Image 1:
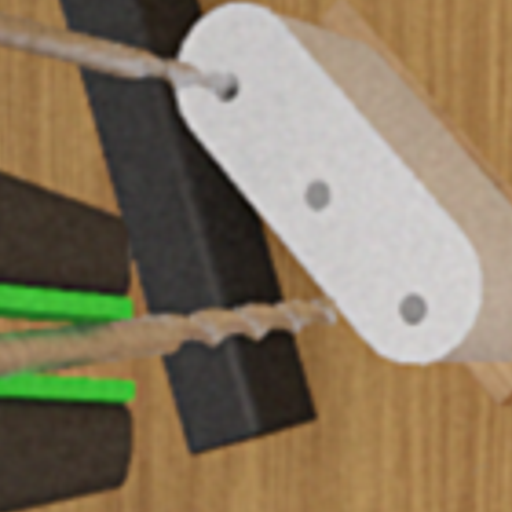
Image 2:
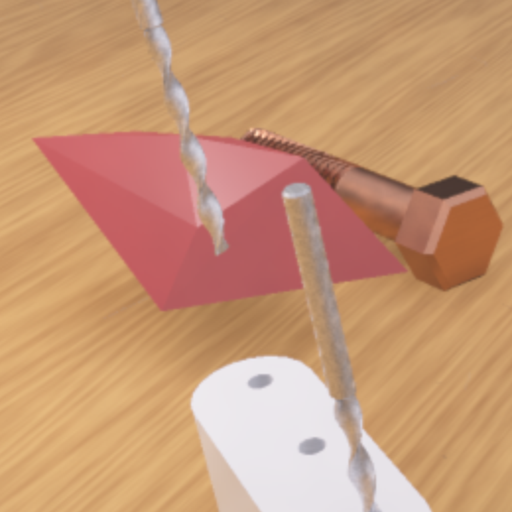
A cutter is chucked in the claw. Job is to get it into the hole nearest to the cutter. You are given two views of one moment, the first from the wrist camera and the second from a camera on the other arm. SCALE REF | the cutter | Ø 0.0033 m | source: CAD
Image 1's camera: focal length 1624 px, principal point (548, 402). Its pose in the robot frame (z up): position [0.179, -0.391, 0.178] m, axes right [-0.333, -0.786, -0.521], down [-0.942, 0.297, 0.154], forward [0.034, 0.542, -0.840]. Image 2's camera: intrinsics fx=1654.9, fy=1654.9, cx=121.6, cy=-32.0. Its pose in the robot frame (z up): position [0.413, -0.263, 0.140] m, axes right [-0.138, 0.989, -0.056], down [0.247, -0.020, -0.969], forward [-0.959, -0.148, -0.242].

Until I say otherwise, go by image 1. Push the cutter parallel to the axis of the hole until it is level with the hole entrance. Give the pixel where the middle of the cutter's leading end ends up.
(423, 316)
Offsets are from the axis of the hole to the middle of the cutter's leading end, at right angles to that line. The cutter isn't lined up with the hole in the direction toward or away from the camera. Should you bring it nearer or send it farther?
Farther
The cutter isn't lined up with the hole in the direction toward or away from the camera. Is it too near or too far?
Too near
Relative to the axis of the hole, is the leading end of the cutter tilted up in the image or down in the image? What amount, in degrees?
Up, 4.3 degrees
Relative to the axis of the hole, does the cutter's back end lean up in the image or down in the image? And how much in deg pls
Down, 4.3 degrees
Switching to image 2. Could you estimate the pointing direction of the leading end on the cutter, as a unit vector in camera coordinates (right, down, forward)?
[0.29, 0.94, 0.16]
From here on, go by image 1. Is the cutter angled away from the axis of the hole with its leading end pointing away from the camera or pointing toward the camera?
Away
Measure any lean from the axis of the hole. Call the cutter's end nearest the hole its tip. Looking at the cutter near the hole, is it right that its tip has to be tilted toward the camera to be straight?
Yes
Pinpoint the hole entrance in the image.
(412, 309)
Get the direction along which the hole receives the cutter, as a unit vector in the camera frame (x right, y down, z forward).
[0.40, -0.03, 0.92]
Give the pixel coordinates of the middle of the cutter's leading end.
(330, 312)
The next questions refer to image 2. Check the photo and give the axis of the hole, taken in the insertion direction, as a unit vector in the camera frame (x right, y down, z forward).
[0.24, 0.93, 0.29]
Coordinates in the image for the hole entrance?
(260, 381)
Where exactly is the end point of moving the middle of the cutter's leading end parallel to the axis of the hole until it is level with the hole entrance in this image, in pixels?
(253, 377)
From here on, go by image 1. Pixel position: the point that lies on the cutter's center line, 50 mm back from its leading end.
(48, 349)
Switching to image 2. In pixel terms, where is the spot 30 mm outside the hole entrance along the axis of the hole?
(213, 191)
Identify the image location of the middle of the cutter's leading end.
(221, 250)
